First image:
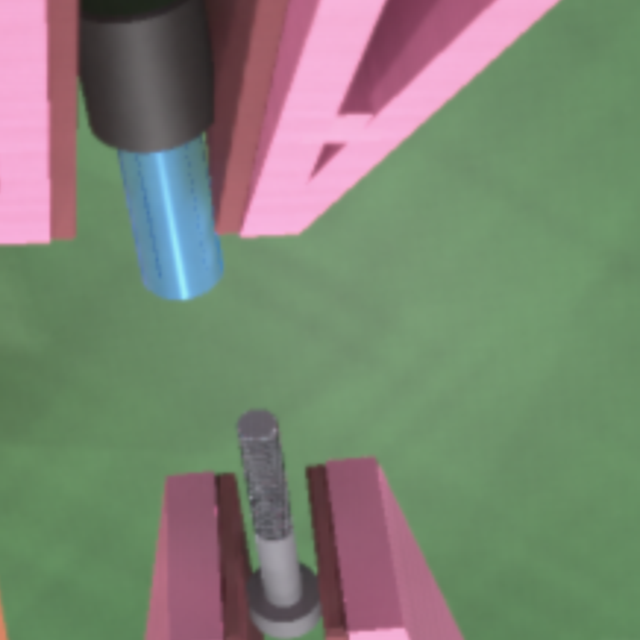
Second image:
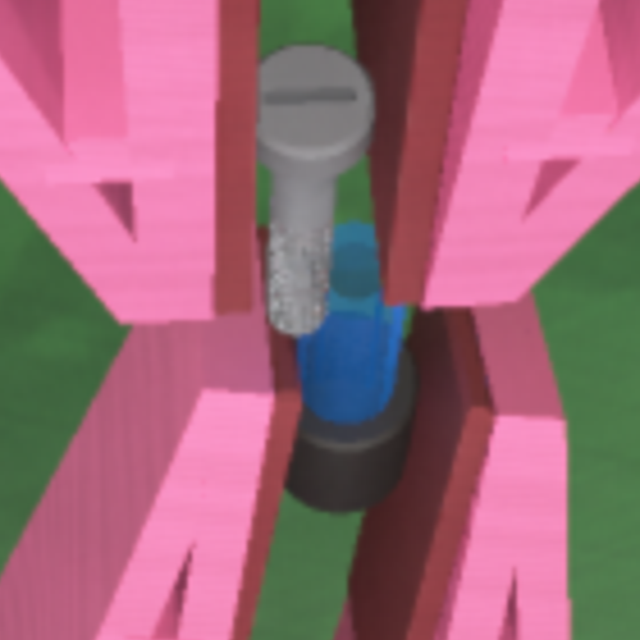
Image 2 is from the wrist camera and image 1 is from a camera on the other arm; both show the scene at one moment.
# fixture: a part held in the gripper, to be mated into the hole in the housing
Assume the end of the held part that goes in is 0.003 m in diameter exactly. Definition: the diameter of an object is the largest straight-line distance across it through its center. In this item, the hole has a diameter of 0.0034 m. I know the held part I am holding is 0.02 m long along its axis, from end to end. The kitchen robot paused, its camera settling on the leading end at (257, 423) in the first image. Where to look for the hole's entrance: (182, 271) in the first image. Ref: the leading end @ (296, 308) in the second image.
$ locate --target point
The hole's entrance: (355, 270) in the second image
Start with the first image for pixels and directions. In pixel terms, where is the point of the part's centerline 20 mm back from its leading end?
(286, 607)
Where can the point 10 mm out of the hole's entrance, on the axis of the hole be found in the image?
(201, 372)
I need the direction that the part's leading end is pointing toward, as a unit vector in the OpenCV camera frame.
[-0.17, -0.85, -0.50]
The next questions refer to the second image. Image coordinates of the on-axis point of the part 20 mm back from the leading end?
(308, 97)
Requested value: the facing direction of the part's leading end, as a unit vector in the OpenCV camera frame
[0.01, 0.58, 0.81]
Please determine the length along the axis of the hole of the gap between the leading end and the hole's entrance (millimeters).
9.0 mm
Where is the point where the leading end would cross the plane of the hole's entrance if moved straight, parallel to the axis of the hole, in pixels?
(292, 385)
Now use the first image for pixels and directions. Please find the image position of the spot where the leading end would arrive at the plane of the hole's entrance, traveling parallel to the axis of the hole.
(242, 328)
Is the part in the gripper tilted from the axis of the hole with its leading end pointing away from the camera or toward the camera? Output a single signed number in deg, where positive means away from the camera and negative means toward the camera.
0.0
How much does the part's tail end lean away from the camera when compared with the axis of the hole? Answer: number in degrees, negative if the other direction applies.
0.0
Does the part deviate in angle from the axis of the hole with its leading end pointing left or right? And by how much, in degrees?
0.0°
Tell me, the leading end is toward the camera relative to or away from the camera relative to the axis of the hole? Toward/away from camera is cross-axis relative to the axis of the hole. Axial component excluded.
toward
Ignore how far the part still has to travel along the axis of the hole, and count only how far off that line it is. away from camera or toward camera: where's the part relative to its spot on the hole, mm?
toward camera, 6.7 mm
